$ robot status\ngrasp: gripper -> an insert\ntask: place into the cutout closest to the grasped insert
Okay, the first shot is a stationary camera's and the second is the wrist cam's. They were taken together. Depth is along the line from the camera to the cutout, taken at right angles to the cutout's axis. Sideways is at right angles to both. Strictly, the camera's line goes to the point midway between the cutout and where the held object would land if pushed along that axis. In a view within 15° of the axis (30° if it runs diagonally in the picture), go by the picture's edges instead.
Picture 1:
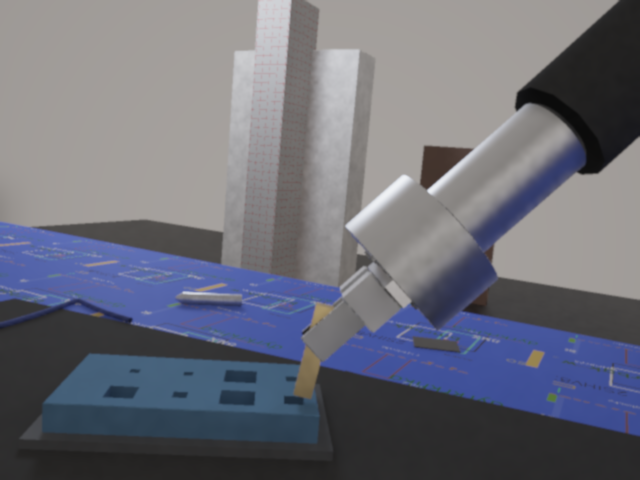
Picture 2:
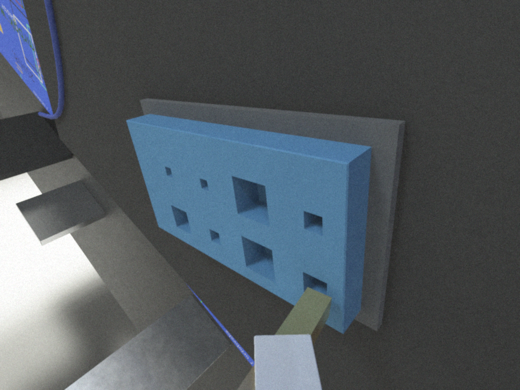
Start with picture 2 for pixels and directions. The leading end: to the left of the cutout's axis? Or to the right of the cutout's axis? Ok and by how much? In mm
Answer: 4.4 mm right
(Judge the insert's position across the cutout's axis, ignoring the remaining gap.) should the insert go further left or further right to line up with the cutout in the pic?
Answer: further left
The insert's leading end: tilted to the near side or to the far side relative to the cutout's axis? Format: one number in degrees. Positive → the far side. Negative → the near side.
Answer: 8
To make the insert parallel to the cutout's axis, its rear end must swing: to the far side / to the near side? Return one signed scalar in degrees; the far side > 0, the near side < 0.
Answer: 8
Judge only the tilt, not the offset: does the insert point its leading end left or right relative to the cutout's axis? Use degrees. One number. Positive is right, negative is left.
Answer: -7
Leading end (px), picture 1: [302, 394]
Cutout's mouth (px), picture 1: [294, 400]
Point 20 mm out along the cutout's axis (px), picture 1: [296, 366]
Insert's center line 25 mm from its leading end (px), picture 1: [313, 351]
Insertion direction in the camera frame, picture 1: [-0.09, 0.99, 0.13]
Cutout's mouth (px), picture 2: [314, 287]
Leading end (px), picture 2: [318, 301]
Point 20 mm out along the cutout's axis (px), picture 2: [284, 320]
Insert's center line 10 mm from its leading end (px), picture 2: [307, 319]
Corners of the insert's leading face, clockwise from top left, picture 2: [307, 287], [332, 297], [328, 316], [305, 305]
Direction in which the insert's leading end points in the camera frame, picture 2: [0.54, -0.38, 0.75]
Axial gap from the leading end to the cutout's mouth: 4.3 mm
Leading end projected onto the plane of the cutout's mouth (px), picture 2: [324, 295]
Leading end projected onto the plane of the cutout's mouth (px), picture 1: [301, 401]
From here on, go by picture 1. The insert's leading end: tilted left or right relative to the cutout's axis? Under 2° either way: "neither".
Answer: Left
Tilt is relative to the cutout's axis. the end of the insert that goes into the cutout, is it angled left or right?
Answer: left
